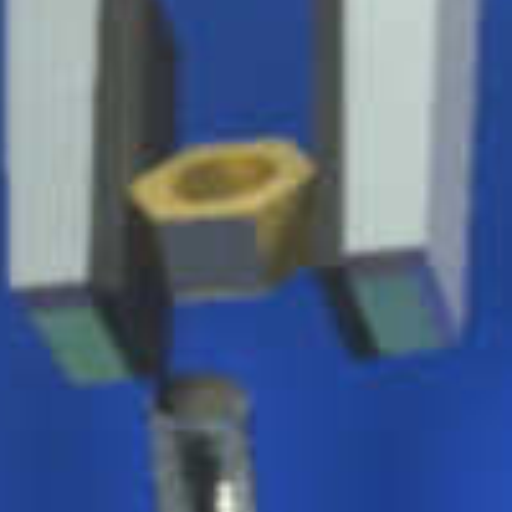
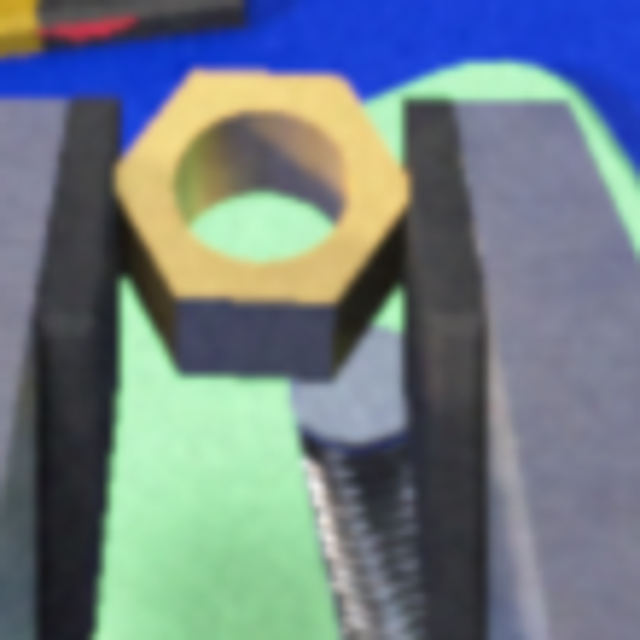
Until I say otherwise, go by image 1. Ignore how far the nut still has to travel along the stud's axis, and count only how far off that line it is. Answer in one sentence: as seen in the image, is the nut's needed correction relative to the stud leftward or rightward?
Its needed correction is leftward.
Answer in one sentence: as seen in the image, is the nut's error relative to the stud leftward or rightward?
Its error is rightward.
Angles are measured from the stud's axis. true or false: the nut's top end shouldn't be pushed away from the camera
true
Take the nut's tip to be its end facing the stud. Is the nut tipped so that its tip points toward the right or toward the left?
Its tip points toward the right.
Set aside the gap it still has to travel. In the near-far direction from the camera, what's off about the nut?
It's too far from the camera.
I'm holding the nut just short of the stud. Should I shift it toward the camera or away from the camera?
I should shift it toward the camera.
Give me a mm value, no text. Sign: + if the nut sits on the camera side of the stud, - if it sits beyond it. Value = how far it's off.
-1.2
